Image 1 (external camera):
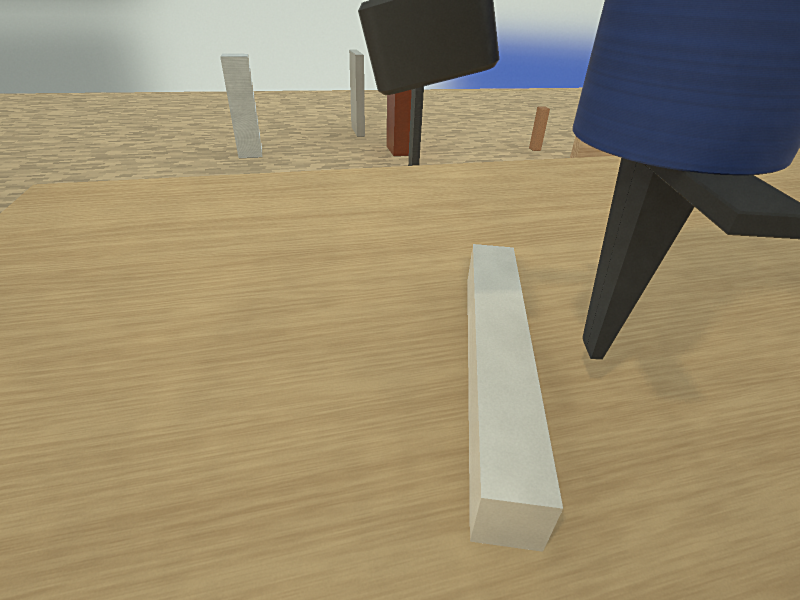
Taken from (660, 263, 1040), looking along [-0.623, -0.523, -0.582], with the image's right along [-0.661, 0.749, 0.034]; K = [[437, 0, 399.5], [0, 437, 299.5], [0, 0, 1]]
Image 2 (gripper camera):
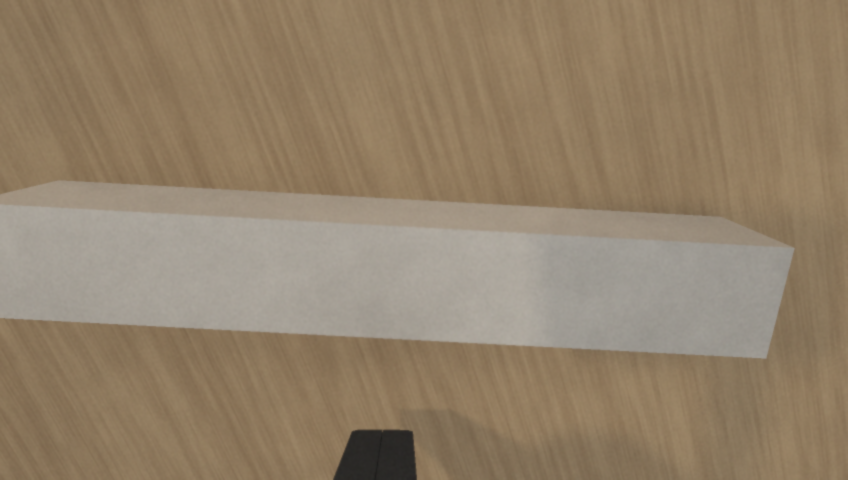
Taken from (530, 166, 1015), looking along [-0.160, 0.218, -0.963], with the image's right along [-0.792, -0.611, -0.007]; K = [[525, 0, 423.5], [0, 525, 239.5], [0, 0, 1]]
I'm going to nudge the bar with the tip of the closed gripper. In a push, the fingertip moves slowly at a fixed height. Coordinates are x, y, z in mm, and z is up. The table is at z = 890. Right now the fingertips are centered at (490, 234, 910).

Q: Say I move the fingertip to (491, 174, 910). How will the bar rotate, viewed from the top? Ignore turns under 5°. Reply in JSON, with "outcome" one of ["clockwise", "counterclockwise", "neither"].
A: {"outcome": "counterclockwise"}
